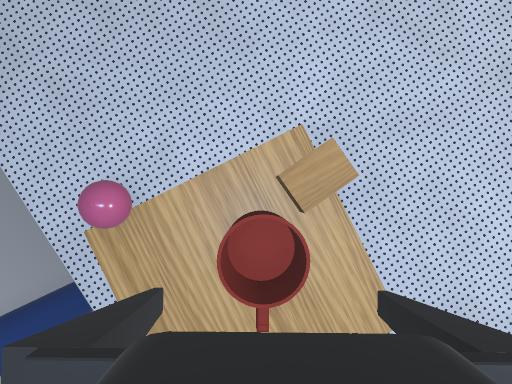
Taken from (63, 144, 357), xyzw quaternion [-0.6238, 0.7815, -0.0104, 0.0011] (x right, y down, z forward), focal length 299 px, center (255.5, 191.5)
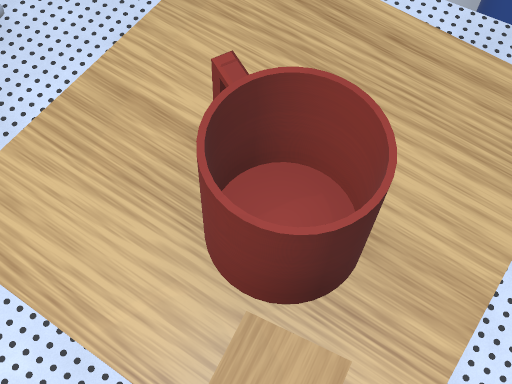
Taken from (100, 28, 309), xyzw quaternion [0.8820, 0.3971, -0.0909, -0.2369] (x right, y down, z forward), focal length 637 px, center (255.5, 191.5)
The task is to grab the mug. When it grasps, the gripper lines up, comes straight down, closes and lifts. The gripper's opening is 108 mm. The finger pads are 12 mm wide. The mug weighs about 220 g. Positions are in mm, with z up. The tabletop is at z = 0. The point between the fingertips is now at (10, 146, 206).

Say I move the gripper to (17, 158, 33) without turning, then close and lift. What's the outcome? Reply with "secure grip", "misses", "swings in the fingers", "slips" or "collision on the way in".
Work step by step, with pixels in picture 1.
Open fingertips: (198, 240) and (298, 241)
Their height above the table: 33 mm
Way in: a finger hits the mug at (309, 252).
Answer: collision on the way in

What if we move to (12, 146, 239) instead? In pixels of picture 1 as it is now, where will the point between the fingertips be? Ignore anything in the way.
(274, 325)

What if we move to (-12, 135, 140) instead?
(286, 294)

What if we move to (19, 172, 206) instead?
(216, 294)
